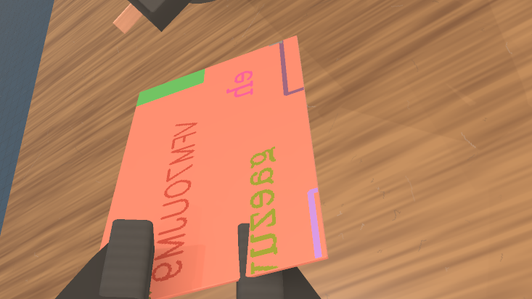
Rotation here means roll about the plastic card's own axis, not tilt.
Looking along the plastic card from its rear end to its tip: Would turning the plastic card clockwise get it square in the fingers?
Yes
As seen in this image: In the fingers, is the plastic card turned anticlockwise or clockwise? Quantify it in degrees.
26° anticlockwise
